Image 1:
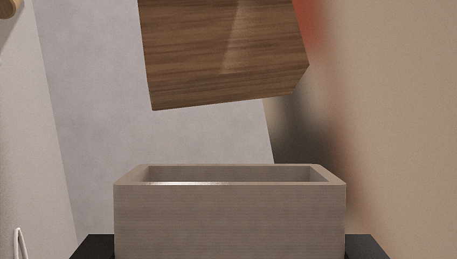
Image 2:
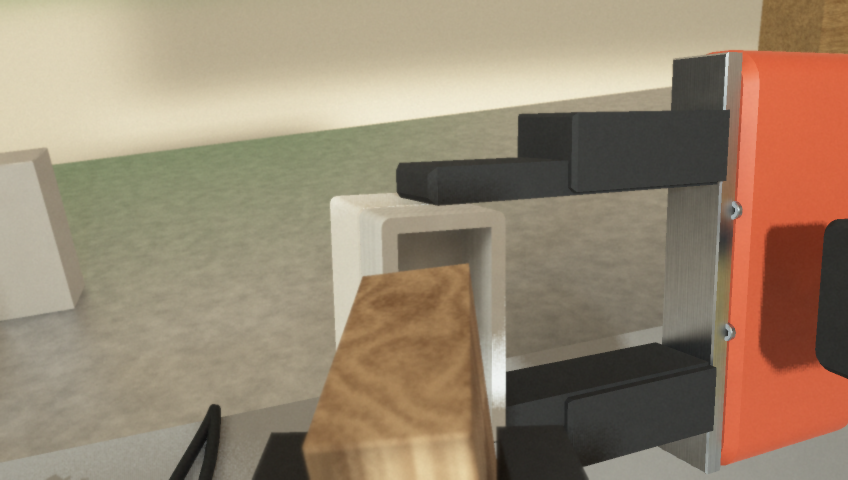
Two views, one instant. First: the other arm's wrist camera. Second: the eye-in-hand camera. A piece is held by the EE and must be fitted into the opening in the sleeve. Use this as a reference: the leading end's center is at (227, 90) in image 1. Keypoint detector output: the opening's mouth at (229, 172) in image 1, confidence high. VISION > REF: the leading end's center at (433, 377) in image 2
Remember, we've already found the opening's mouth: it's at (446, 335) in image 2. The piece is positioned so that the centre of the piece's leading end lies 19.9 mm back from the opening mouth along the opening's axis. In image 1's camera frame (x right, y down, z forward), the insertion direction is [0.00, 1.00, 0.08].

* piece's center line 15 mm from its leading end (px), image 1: (217, 40)
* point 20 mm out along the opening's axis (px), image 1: (229, 88)
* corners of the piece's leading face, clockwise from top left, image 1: (149, 84), (307, 67), (290, 95), (153, 111)
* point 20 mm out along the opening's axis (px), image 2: (489, 367)
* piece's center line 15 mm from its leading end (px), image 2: (429, 430)
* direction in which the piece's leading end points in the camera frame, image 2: [0.05, -0.34, 0.94]
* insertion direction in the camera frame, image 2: [-0.34, -0.15, 0.93]
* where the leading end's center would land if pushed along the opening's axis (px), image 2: (398, 344)
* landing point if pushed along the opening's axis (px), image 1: (227, 165)

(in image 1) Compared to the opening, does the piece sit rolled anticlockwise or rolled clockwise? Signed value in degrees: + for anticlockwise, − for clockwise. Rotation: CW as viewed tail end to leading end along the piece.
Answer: 9

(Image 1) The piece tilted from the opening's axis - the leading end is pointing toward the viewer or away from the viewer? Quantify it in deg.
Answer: 23° toward

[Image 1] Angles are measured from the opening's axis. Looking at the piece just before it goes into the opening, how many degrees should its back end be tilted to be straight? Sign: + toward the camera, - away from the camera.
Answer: +23°

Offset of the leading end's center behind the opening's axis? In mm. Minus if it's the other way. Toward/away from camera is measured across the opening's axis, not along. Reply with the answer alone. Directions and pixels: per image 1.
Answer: 10

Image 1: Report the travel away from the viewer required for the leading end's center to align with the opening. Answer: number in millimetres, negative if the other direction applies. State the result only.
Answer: -10

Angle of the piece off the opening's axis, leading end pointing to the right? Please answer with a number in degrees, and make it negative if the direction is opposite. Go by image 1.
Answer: 10

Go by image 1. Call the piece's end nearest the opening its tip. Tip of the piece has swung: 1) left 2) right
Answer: 2

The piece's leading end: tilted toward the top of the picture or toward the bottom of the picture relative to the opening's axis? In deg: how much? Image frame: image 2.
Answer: 11° up
